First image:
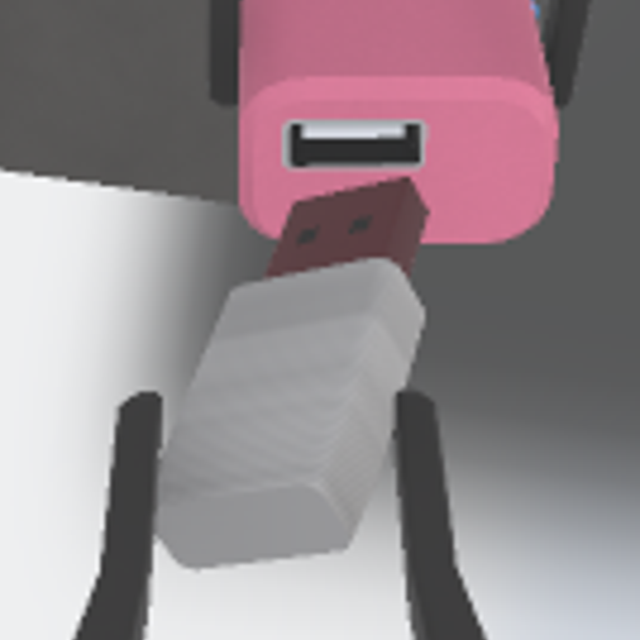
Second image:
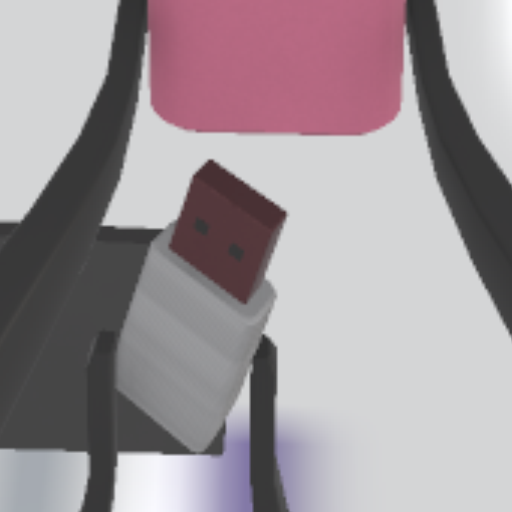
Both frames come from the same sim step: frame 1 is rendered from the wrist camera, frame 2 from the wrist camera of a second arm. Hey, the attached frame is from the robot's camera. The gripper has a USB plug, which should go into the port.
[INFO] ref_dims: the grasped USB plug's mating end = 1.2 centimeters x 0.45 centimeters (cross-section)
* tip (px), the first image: (361, 206)
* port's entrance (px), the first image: (354, 144)
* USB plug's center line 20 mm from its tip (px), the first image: (301, 372)
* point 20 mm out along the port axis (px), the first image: (363, 294)
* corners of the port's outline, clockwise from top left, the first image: (288, 123), (421, 122), (419, 165), (287, 166)
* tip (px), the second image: (240, 193)
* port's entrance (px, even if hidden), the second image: (240, 104)
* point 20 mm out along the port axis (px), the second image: (240, 238)
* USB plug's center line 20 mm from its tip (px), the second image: (197, 313)
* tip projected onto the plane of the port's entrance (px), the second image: (240, 116)
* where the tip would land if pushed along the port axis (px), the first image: (355, 126)
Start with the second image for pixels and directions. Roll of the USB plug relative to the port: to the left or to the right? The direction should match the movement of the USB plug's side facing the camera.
left
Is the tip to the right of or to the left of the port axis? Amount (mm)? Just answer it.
0 mm
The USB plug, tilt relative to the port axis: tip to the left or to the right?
right
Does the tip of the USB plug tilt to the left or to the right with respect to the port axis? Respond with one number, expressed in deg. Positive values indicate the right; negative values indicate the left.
16
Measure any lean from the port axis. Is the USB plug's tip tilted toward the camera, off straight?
Yes.
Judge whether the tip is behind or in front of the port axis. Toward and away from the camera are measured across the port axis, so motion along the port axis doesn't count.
in front
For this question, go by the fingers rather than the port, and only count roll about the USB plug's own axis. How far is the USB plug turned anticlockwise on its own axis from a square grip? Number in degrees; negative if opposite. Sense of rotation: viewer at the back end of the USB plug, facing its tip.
28
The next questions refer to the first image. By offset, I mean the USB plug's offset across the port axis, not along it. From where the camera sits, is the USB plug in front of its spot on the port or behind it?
in front
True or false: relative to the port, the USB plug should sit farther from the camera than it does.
True
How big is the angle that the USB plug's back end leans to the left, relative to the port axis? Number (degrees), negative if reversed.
16
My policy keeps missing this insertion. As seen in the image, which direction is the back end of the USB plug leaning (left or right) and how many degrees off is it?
Left, 16 degrees
